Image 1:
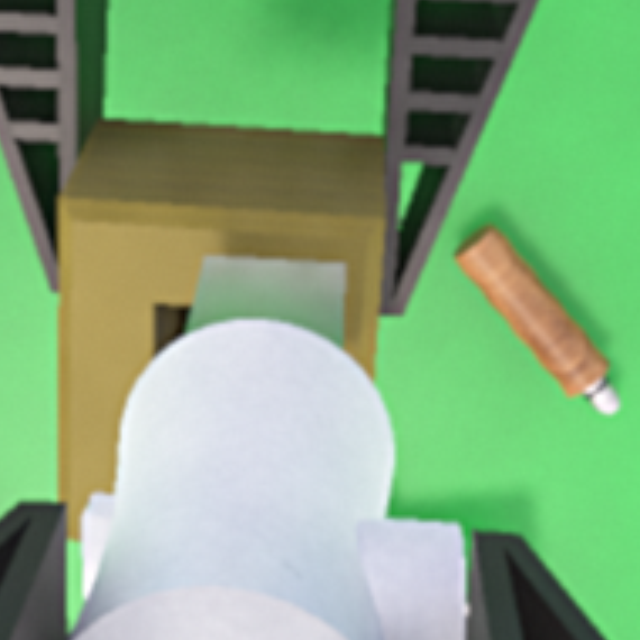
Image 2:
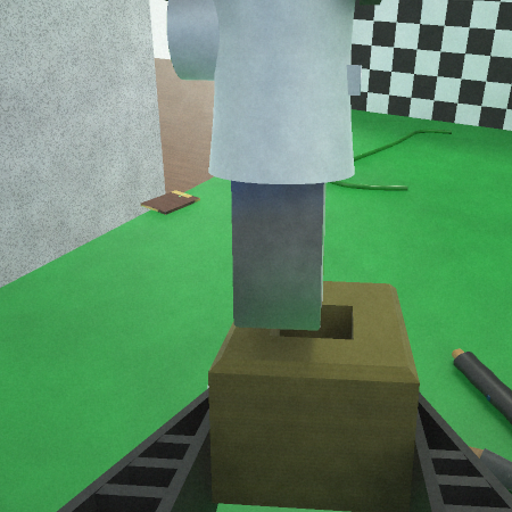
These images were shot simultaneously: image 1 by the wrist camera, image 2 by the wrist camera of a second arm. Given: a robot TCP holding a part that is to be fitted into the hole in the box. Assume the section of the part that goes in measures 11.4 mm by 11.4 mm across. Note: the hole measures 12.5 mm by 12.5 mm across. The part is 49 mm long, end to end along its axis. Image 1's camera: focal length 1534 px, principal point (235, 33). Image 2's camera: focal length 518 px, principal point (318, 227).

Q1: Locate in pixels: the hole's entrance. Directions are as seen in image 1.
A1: (223, 373)
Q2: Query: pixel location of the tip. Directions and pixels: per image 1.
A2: (273, 320)
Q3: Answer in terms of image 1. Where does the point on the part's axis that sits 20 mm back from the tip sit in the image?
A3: (256, 450)
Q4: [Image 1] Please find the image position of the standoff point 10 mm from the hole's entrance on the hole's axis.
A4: (212, 433)
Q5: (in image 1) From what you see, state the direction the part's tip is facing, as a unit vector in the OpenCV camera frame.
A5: [0.08, -0.28, 0.96]
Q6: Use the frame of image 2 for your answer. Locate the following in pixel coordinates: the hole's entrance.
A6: (313, 319)
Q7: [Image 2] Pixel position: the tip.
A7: (281, 312)
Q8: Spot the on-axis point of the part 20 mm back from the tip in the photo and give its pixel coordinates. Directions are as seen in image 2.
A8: (282, 173)
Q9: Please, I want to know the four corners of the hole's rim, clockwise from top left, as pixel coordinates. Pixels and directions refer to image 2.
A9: (279, 302), (352, 305), (353, 339), (269, 335)
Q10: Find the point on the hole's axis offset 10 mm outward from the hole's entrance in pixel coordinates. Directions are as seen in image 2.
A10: (315, 260)
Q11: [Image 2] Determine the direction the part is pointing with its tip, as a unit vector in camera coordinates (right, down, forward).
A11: [-0.03, 0.97, 0.25]
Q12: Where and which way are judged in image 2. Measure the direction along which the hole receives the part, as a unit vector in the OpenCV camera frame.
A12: [-0.03, 0.97, 0.25]
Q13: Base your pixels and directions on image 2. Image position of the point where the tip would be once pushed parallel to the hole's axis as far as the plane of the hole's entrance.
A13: (281, 340)
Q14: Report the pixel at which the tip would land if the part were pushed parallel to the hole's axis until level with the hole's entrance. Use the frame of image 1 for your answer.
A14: (276, 296)
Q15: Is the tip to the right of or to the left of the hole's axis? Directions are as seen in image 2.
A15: left
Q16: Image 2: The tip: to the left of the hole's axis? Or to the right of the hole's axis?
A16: left
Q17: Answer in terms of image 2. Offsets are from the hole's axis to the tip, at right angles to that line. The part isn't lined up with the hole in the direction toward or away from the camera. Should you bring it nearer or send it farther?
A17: Farther
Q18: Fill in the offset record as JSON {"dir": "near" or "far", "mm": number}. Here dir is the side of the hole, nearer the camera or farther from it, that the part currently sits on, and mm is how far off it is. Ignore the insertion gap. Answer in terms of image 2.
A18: {"dir": "near", "mm": 7.3}
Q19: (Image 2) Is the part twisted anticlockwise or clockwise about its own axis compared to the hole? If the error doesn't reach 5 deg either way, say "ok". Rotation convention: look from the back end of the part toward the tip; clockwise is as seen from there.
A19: ok
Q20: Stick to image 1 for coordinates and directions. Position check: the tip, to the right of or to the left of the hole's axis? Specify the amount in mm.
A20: 3.5 mm right
